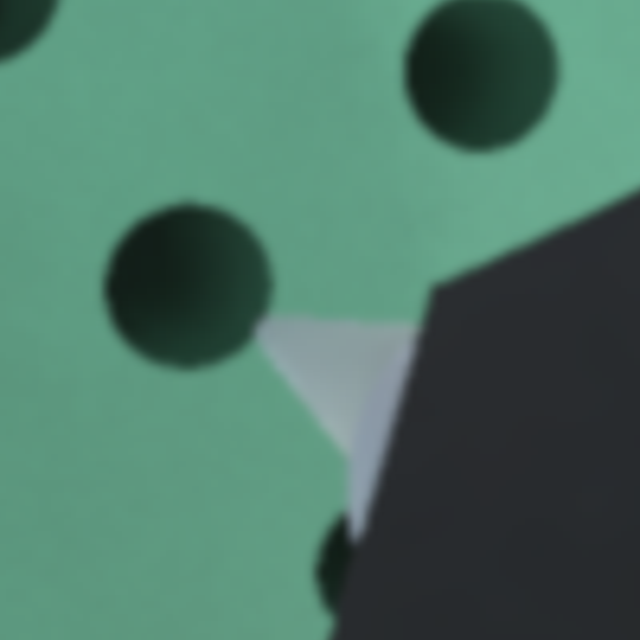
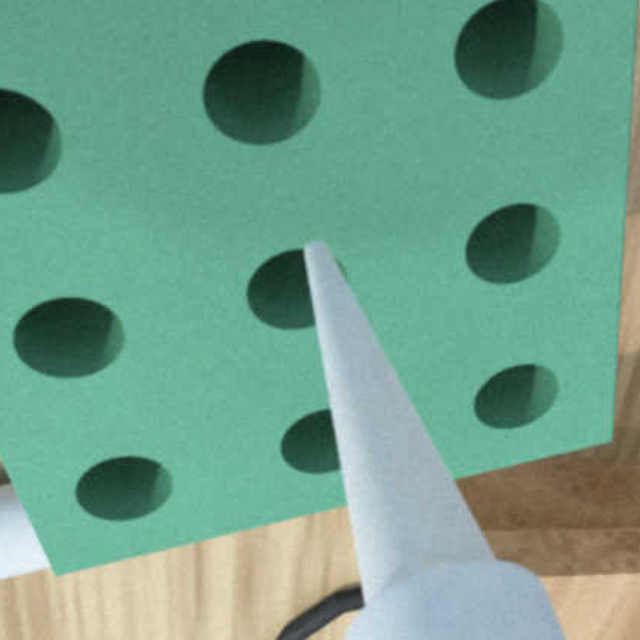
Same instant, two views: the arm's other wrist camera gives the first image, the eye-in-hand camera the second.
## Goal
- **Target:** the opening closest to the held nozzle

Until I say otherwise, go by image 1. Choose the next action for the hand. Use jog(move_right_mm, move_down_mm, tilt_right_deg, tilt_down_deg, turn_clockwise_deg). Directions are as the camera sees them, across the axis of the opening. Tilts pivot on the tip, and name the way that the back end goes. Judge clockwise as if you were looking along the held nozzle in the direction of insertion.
jog(0.0, 0.1, 0, 0, 0)
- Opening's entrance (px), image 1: (189, 286)
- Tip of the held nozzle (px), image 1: (274, 333)
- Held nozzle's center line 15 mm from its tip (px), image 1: (351, 374)
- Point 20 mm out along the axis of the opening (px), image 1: (260, 327)
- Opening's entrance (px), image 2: (262, 94)
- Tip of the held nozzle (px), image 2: (316, 249)
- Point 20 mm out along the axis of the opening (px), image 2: (307, 226)
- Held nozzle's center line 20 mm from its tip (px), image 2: (375, 420)
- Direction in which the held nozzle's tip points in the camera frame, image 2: [-0.31, -0.73, 0.61]
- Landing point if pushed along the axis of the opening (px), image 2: (263, 94)
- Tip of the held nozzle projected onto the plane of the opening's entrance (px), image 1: (188, 285)
